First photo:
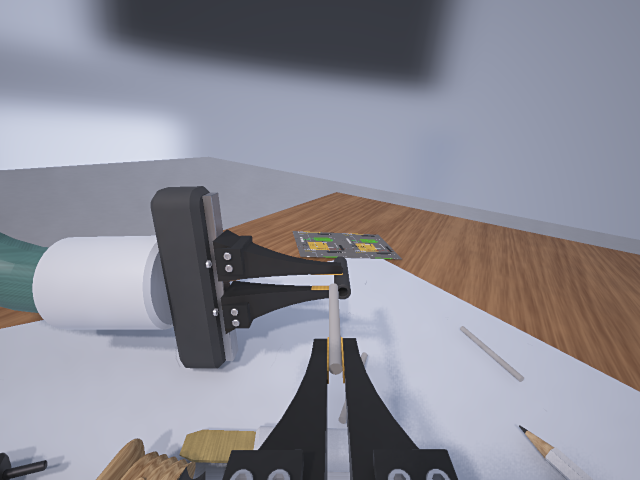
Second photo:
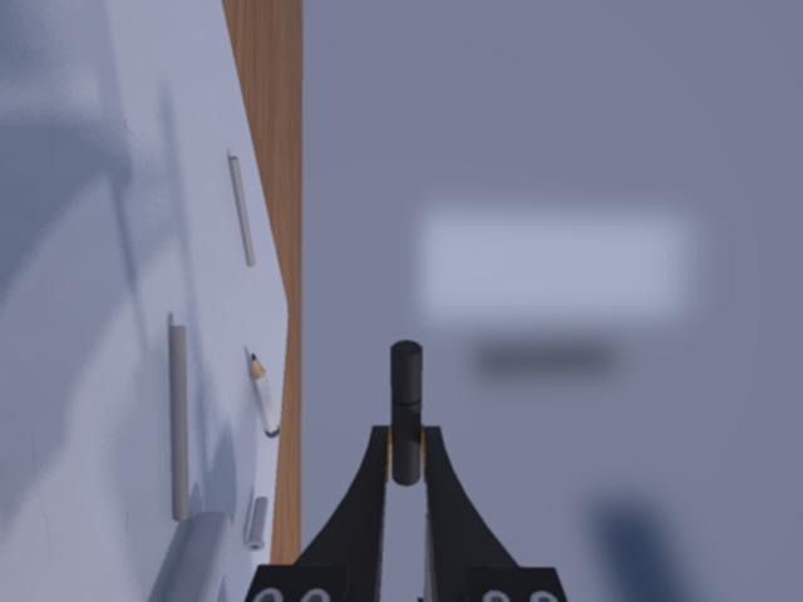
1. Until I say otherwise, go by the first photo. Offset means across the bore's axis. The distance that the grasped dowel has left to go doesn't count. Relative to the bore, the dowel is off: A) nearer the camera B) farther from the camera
A
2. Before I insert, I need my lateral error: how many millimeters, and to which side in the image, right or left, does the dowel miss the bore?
5.3 mm, left
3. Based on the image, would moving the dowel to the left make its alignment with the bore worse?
Yes
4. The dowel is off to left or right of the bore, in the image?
Left
